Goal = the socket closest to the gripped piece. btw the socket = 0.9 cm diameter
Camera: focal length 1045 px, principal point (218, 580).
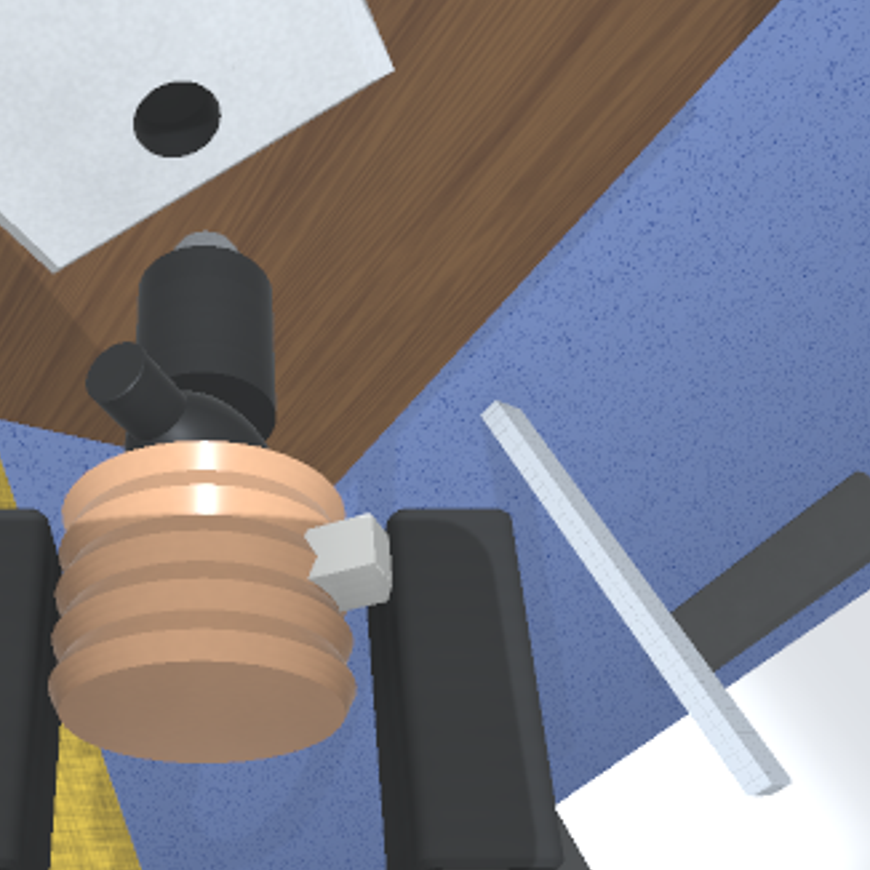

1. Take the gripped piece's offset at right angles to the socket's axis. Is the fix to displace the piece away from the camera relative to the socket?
No
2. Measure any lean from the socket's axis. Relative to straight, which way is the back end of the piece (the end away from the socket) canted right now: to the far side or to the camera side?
Camera side
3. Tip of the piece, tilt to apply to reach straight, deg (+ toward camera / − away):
2°
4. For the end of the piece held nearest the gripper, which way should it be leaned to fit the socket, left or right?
right
